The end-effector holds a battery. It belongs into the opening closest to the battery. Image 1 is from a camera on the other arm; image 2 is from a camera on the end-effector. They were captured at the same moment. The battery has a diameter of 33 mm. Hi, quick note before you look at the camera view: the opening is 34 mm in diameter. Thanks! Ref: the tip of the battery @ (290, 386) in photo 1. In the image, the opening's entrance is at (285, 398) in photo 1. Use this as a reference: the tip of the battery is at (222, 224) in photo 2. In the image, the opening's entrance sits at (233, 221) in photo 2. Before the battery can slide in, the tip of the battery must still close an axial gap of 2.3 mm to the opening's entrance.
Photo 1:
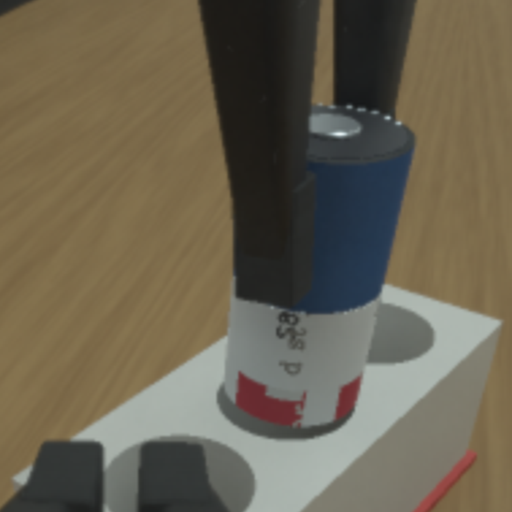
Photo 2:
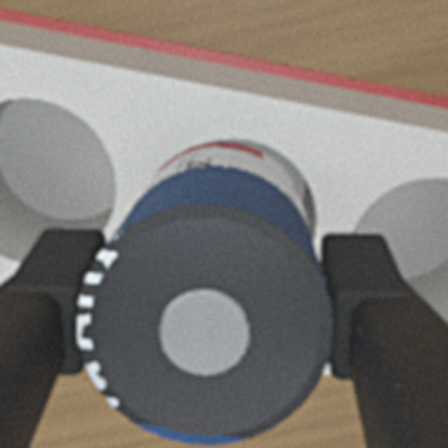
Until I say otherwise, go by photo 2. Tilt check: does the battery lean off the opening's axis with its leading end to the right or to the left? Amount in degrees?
0.7° right
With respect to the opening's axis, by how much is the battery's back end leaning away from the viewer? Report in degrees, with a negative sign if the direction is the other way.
-3.0
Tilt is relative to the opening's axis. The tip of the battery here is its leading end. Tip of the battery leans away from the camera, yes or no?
Yes
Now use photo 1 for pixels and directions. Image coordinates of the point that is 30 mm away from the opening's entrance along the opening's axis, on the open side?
(294, 287)
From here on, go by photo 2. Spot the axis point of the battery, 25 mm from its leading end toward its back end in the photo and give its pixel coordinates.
(216, 257)
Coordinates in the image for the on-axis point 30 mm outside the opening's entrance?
(230, 270)
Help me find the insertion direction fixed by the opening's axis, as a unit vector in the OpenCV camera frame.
[0.00, -0.33, 0.94]
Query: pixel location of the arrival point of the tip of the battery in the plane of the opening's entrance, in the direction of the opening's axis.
(222, 221)
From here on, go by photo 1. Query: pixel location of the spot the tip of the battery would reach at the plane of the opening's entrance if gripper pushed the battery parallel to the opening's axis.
(289, 393)
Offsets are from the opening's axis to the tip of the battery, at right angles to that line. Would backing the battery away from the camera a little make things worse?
Yes
